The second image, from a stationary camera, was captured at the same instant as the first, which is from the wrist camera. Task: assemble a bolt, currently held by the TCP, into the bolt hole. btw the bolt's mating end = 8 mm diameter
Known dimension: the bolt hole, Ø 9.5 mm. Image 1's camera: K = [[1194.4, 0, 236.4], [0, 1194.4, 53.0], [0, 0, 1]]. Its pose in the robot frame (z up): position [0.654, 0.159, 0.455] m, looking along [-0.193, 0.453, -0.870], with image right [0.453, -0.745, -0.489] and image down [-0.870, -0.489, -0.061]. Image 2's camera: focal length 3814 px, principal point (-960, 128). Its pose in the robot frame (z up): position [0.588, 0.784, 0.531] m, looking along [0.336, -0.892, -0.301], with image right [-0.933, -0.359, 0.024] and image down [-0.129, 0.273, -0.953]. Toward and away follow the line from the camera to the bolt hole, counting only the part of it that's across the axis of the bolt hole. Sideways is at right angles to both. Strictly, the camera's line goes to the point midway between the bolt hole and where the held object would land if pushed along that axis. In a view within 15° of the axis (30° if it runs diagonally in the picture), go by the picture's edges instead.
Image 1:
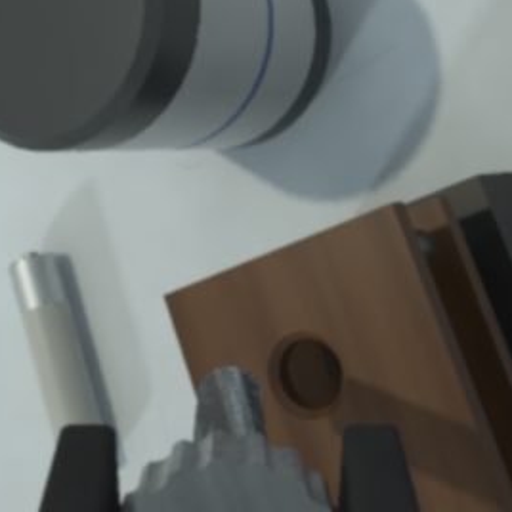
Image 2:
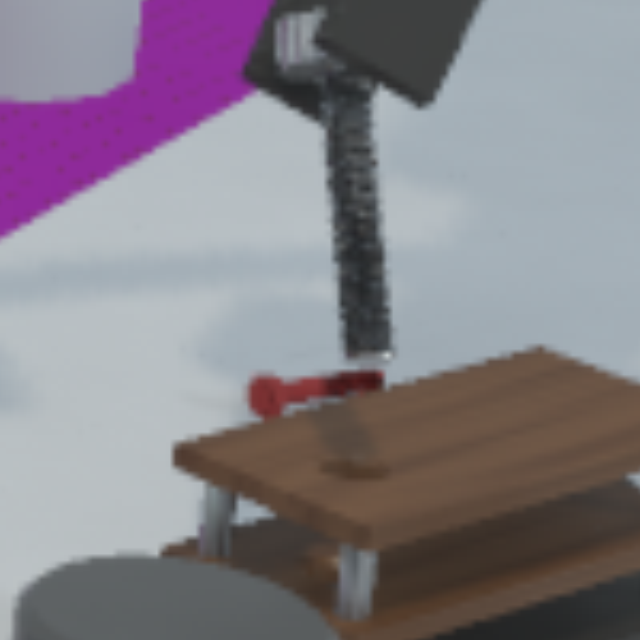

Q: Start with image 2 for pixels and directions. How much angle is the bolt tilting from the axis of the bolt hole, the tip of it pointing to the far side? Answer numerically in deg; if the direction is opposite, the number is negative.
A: -27
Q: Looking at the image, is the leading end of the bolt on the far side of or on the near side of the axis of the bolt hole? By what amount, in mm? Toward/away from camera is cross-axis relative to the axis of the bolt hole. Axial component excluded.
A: 1.4 mm to the near side
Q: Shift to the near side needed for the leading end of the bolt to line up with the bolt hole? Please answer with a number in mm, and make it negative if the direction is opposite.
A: -1.4
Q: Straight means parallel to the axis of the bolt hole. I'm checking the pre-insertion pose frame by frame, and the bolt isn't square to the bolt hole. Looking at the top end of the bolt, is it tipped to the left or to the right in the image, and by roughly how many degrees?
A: To the left, about 12°
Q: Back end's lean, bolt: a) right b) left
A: b
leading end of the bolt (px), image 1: (229, 397)
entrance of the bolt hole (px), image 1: (306, 375)
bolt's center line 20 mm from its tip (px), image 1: (229, 449)
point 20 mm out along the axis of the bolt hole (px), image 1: (232, 404)
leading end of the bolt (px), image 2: (369, 359)
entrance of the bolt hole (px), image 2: (351, 466)
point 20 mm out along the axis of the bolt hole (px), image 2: (368, 344)
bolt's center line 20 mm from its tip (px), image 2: (357, 229)
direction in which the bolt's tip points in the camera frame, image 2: [0.02, 0.98, -0.21]
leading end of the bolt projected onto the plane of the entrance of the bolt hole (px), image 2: (354, 470)
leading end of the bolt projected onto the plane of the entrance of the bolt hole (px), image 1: (296, 371)
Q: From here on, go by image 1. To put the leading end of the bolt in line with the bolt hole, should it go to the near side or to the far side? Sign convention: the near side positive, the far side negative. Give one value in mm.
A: 1.2
